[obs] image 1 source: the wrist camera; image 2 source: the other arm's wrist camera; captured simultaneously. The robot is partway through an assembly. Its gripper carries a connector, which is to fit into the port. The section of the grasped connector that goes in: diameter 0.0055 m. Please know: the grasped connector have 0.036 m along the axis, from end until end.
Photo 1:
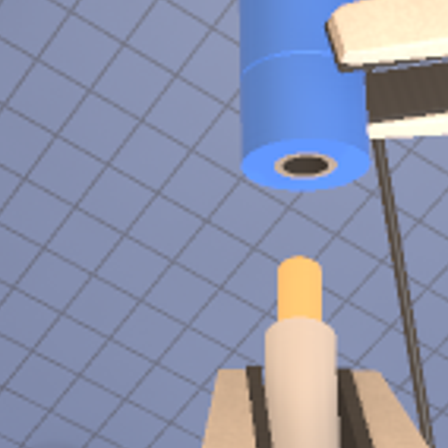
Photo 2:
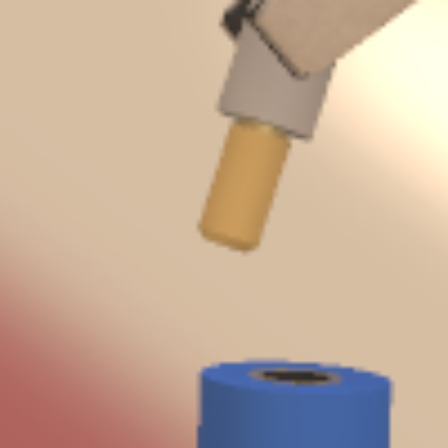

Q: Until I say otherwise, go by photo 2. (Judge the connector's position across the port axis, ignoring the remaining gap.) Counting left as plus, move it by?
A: -6.5 mm

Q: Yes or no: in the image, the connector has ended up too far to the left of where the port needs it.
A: Yes

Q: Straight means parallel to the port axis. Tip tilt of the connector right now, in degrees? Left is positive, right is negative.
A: +15°

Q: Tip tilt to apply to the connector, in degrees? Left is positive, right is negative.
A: -15°

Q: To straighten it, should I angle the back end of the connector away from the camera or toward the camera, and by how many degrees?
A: Toward the camera, 7 degrees

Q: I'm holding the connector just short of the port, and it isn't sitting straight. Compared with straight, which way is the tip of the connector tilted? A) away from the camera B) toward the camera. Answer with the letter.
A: B
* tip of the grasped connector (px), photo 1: (299,265)
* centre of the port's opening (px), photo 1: (305,165)
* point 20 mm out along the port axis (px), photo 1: (311,316)
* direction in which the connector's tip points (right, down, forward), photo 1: [0.08, -0.71, 0.70]
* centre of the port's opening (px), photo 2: (295,376)
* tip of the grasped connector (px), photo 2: (225,246)
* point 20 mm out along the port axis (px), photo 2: (304,146)
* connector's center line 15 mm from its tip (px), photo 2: (277,81)
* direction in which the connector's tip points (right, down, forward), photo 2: [-0.31, 0.95, -0.07]
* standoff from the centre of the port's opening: 0.0111 m
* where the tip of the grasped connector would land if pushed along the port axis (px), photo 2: (220,374)
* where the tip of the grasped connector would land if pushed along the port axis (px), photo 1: (296,185)

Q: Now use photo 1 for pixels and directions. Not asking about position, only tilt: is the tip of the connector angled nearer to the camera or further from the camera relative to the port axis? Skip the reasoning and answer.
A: further

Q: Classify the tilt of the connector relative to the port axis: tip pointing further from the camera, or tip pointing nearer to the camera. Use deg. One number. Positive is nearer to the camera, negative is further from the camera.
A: -17

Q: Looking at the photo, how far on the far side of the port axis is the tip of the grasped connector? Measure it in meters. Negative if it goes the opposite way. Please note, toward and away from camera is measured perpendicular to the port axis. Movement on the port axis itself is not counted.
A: +0.0064

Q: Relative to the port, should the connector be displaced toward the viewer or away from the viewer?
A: Toward the viewer
